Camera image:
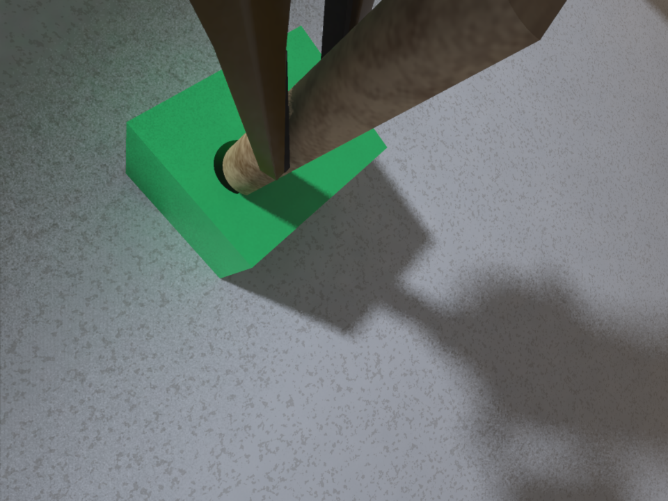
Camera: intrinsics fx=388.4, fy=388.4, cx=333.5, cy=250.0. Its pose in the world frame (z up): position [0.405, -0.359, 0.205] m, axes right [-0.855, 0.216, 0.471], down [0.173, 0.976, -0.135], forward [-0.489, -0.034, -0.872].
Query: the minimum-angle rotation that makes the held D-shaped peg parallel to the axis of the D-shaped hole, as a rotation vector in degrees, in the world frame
[5, 1, 0]

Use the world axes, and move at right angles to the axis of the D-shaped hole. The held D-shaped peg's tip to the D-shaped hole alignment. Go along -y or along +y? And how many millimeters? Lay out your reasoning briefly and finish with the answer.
Move right ≈ -1.4 mm, along [-0.97, 0.25, 0.00]
Move down in the image ≈ -1.3 mm, along [0.25, 0.97, 0.00]
y: -1.4 × 0.25 + -1.3 × 0.97 = -1.6 mm
Final answer: 1.6 mm -y

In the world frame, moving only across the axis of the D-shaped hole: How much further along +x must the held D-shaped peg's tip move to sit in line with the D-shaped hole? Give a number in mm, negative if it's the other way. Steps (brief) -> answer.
Move right ≈ -1.4 mm, along [-0.97, 0.25, 0.00]
Move down in the image ≈ -1.3 mm, along [0.25, 0.97, 0.00]
x: -1.4 × -0.97 + -1.3 × 0.25 = 1.0 mm
Final answer: 1.0

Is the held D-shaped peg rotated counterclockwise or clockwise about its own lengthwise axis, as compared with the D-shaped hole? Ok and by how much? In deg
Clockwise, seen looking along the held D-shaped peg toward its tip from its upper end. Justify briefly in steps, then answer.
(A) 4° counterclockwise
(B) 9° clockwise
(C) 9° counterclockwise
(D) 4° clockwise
Across its tip, its midline runs from (234, 152) to (265, 184)
Matched to the D-shaped hole, that would run from (236, 151) to (262, 186)
So it's rolled about 9° counterclockwise
Final answer: C

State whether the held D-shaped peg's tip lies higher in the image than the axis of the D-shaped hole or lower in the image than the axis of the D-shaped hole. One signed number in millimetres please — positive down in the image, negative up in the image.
1.3

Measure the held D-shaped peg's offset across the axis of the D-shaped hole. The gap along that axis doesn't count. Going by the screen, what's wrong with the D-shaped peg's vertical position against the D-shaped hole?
It's low

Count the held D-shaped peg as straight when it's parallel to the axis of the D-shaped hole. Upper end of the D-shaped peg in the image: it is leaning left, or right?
right

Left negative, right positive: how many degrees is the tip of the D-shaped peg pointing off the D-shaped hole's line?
-3°

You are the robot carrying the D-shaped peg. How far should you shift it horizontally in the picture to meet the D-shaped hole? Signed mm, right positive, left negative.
-1.4 mm

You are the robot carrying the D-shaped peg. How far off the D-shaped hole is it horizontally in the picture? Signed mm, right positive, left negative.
+1.4 mm

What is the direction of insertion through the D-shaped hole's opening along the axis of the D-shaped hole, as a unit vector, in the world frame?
[0.00, 0.00, -1.00]

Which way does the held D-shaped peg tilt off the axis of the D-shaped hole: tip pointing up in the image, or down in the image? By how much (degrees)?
5° up

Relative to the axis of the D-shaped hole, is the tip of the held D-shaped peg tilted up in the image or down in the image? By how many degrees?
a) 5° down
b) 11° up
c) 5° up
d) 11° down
c
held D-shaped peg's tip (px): (249, 168)
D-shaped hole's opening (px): (242, 167)
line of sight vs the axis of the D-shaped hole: 25°
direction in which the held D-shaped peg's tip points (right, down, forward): [-0.51, 0.05, 0.86]
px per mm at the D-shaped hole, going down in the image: 3.0
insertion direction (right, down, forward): [-0.47, 0.13, 0.87]
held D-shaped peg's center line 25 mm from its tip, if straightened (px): (277, 138)
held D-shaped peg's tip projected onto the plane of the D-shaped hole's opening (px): (247, 172)
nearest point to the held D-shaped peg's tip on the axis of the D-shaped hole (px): (245, 164)
